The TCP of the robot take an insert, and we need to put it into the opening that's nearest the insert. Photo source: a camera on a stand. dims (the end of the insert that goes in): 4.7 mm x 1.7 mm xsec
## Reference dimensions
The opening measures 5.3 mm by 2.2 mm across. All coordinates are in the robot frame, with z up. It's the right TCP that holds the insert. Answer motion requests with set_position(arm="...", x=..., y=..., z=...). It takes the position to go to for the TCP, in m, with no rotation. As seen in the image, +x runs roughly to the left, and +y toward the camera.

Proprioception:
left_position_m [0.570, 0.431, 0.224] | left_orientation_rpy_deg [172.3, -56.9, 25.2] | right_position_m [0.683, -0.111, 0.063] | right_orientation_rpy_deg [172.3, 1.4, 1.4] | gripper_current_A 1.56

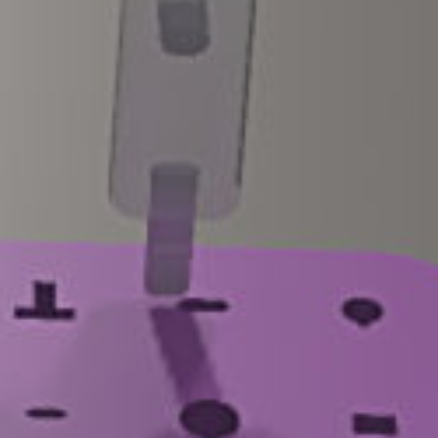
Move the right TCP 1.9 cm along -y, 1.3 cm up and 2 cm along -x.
set_position(arm="right", x=0.663, y=-0.130, z=0.076)
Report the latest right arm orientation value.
[172.3, 1.4, 1.4]
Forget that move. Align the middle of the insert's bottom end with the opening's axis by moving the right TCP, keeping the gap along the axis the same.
set_position(arm="right", x=0.679, y=-0.110, z=0.063)
